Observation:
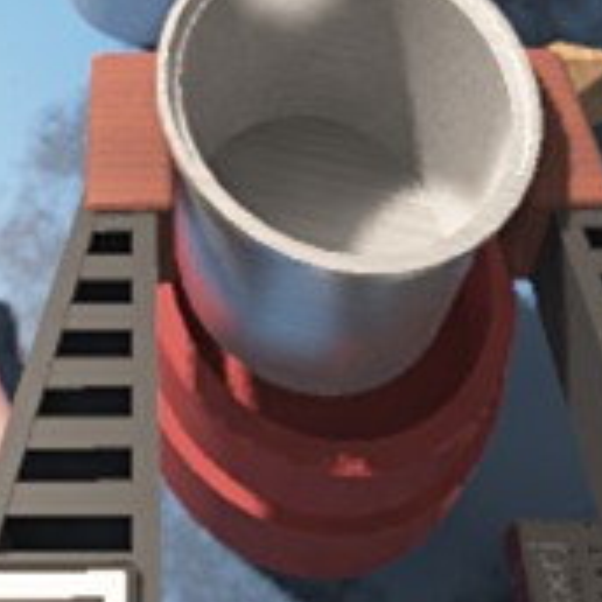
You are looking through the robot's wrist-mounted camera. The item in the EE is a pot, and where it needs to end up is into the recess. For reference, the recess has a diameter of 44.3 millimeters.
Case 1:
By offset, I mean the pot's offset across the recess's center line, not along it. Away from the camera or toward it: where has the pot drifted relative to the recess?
Toward it
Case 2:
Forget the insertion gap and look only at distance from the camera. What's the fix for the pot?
Move it away from the camera.
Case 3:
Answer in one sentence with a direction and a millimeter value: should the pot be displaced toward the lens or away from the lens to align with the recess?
It should be displaced 1.0 mm away from the lens.
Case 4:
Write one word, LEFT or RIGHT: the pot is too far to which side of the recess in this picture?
LEFT
